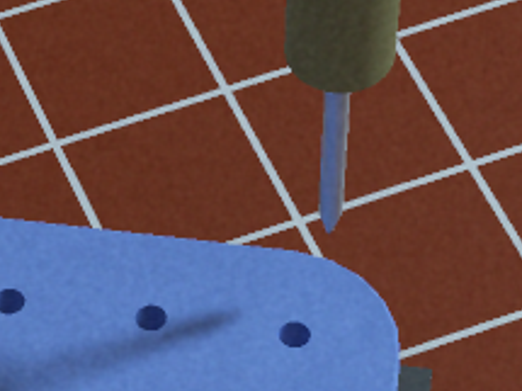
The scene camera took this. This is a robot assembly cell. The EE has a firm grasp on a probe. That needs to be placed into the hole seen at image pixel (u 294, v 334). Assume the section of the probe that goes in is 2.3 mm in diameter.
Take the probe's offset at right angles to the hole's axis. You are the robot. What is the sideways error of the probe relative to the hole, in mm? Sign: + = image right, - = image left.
+3 mm
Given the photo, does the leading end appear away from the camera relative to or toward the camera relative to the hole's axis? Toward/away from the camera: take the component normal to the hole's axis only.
away
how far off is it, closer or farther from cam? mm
farther, 6 mm
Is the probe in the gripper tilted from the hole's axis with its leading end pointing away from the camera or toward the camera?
away
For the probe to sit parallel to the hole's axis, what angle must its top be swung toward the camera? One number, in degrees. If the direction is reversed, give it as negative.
-2
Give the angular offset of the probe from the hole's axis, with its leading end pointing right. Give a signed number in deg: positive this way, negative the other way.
0
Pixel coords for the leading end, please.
[329, 232]
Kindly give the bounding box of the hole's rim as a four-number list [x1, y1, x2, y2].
[278, 321, 310, 347]
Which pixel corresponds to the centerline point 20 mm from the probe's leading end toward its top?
[337, 97]
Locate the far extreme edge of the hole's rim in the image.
[295, 321]
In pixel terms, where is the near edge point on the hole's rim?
[293, 347]
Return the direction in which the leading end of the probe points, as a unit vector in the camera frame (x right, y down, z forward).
[0.03, 0.55, 0.83]
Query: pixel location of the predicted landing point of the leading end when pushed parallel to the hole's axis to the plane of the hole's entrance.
[326, 287]
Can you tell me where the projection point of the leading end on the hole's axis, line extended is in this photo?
[296, 280]
